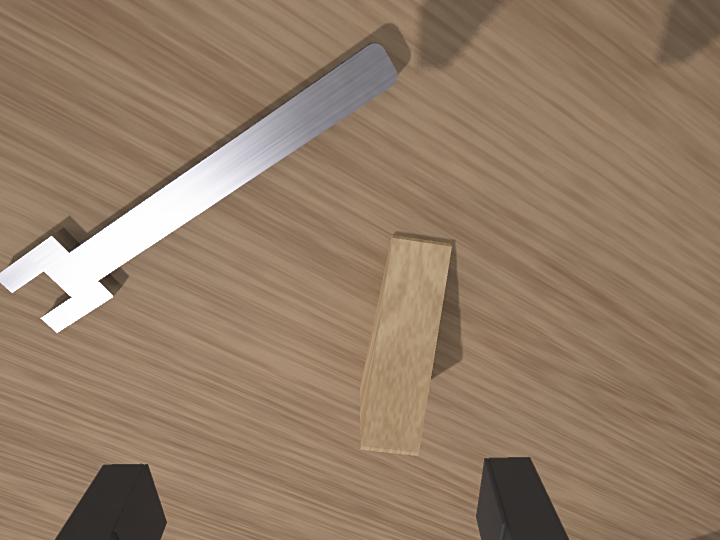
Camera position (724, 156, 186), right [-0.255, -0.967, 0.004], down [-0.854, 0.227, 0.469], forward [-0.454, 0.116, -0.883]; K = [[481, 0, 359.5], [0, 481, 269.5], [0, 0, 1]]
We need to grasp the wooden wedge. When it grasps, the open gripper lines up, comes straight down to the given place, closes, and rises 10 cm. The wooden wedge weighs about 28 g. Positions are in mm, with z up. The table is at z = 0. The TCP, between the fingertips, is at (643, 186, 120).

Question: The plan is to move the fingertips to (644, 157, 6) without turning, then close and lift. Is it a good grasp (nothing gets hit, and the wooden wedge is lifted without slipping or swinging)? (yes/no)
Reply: no

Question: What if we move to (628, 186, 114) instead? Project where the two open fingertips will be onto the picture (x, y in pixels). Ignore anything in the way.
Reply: (197, 511) and (482, 506)

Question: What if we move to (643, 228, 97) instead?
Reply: (40, 443) and (295, 438)

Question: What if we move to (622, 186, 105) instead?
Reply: (217, 492) and (477, 487)

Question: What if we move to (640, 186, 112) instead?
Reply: (176, 467) and (472, 462)
